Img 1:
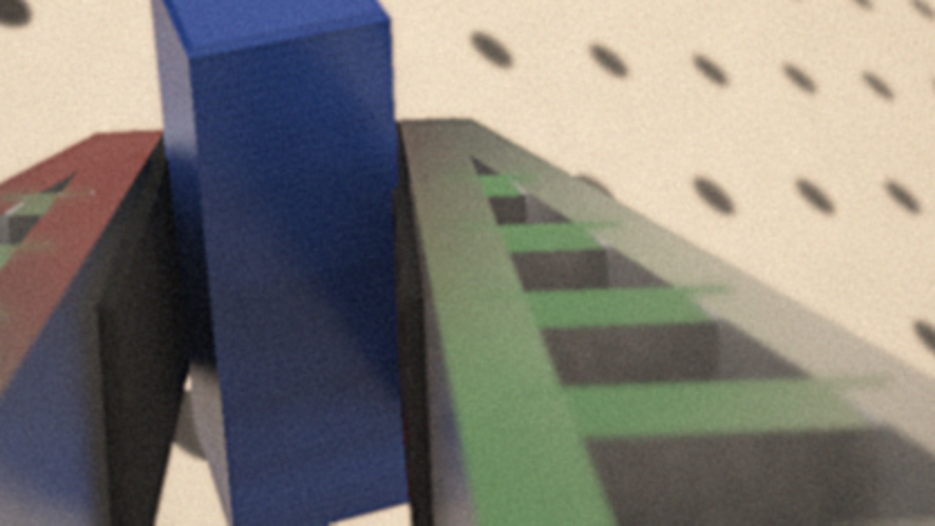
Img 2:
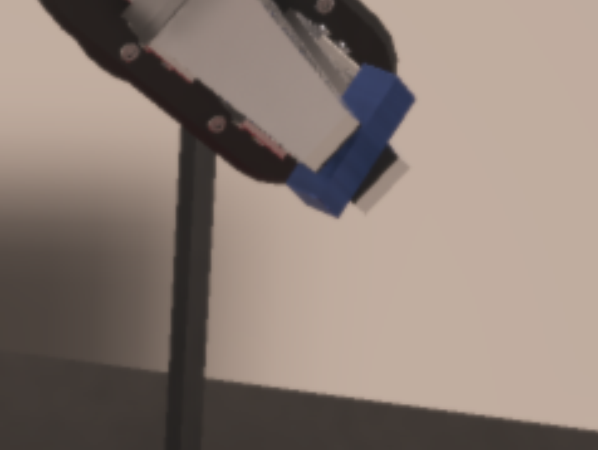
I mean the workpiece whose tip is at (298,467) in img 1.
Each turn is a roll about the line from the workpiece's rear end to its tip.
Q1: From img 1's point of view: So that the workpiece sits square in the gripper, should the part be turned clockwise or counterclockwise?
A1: Clockwise

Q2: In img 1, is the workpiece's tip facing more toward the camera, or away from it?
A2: Away
